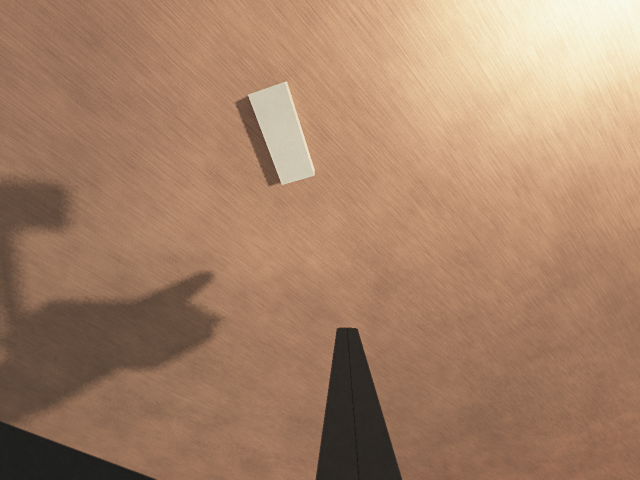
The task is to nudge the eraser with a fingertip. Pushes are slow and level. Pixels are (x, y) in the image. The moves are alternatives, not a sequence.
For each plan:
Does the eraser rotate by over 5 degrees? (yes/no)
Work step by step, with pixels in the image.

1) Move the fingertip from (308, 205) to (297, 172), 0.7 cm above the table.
Center of mass: (284, 135)
The line of the push goes through the center of mass.
That leaves almost no lever to turn it.
Answer: no

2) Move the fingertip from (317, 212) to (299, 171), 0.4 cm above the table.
Center of mass: (284, 135)
The line of the push goes through the center of mass.
That leaves almost no lever to turn it.
Answer: no
